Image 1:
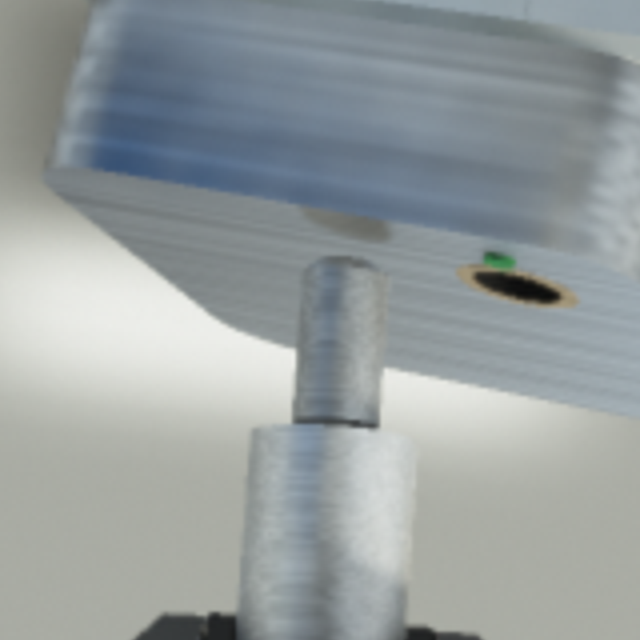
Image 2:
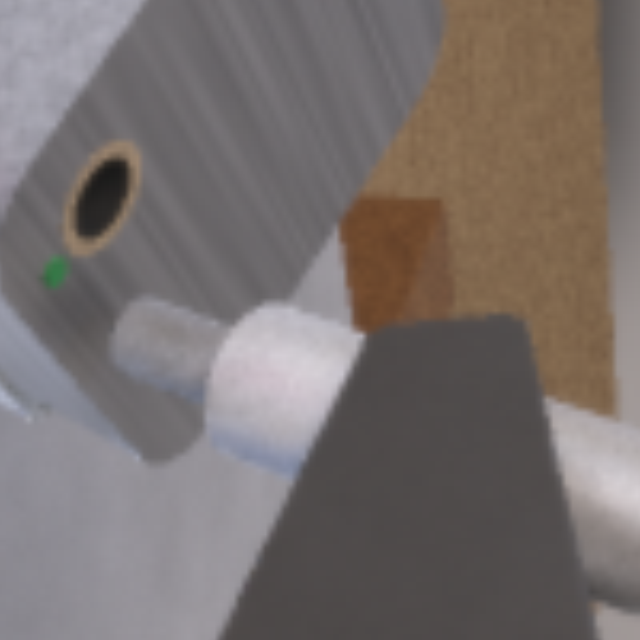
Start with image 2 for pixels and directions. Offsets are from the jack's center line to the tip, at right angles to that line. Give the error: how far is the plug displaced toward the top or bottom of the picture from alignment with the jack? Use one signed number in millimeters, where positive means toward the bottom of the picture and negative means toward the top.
+7.1 mm
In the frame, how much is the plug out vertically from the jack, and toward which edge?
7.1 mm, toward the bottom edge
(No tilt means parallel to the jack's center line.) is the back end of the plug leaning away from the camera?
no
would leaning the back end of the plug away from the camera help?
yes
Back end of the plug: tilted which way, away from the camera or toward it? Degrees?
Toward the camera, 8.9°
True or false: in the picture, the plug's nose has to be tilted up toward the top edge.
True
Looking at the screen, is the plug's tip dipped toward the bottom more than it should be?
Yes
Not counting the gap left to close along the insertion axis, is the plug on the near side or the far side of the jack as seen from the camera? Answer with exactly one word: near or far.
far
